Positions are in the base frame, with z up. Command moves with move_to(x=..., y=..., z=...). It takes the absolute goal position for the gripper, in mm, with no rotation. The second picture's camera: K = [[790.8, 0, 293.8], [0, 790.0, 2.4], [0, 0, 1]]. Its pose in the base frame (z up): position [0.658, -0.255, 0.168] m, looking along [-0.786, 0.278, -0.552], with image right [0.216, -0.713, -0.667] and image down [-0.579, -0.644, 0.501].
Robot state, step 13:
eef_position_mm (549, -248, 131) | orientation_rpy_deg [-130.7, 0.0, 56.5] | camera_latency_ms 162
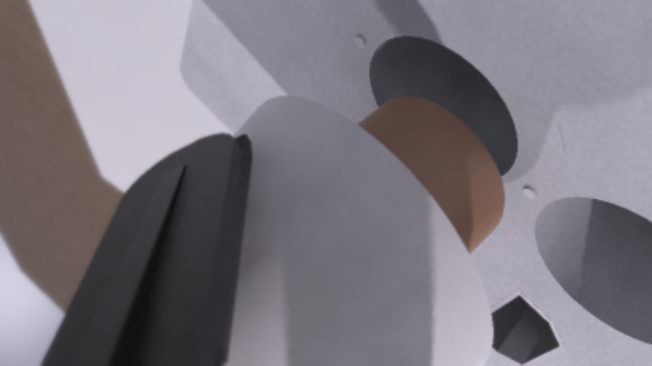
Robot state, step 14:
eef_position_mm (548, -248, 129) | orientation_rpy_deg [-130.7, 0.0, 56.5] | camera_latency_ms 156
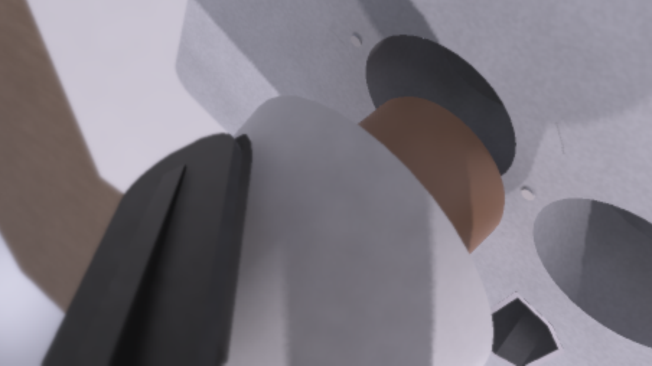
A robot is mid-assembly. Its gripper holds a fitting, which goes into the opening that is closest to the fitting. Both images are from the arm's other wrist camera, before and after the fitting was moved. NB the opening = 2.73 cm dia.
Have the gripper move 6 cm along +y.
move_to(x=548, y=-188, z=129)
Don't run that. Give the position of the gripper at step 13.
(549, -248, 131)
